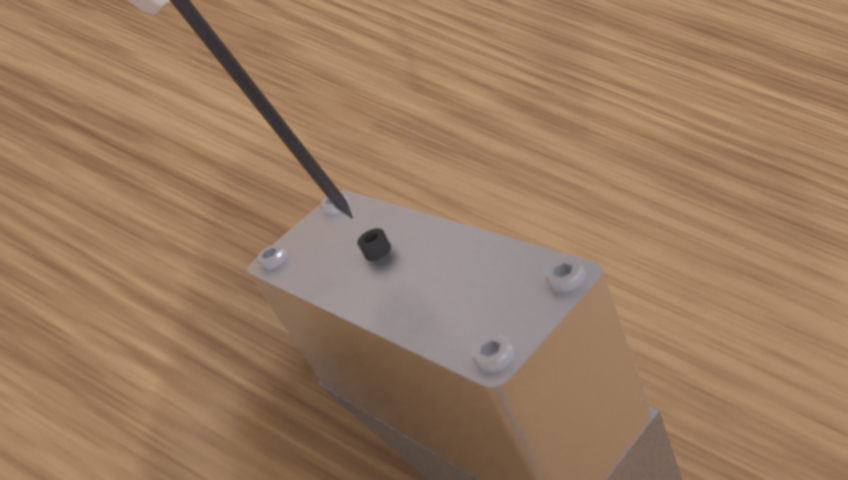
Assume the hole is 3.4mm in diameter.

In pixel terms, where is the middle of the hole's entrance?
[370, 237]
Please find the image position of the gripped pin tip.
[352, 218]
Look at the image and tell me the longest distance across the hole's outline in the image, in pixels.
16
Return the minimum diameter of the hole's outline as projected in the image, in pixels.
9
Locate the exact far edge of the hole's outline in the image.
[368, 233]
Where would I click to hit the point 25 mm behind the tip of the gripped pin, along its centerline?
[276, 122]
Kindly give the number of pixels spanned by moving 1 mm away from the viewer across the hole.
2.5
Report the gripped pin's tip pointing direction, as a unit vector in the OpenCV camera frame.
[0.51, 0.69, 0.51]
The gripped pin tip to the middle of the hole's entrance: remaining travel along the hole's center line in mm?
7.0 mm
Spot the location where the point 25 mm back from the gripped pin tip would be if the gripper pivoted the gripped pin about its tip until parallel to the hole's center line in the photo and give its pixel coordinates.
[295, 113]
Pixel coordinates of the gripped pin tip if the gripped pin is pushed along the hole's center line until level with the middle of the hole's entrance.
[366, 244]
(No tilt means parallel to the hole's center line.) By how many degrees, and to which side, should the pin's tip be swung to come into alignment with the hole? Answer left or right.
8.9 degrees, left
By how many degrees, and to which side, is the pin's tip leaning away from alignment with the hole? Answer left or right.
8.9 degrees, right
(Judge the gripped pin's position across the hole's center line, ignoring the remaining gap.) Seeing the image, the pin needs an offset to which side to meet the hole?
The right
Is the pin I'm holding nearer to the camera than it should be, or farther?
It's nearer than it should be.
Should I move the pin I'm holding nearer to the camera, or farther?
I should move it farther.
